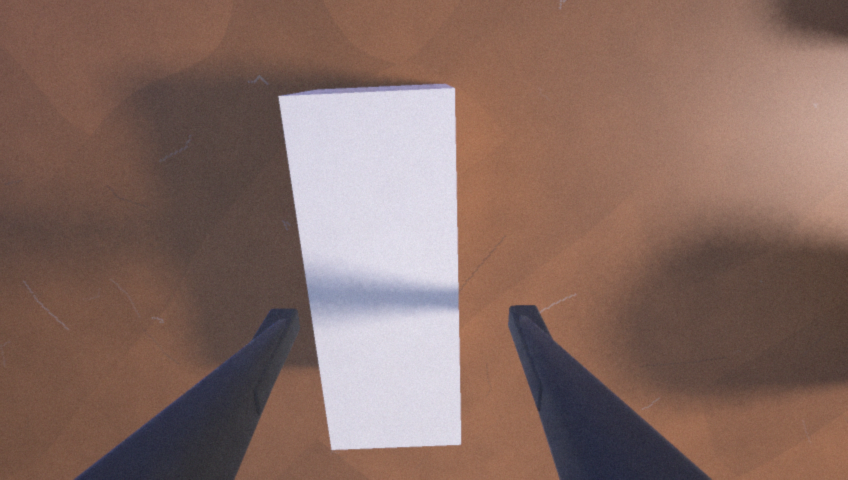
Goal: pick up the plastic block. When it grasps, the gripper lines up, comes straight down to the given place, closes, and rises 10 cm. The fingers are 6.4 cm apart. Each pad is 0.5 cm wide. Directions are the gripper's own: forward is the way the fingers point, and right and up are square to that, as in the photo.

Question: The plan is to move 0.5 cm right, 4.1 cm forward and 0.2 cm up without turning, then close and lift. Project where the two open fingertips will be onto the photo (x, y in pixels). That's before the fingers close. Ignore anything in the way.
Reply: (338, 261) and (501, 258)

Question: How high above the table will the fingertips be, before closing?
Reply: 1.9 cm

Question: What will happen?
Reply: A finger hits the plastic block on the way in.
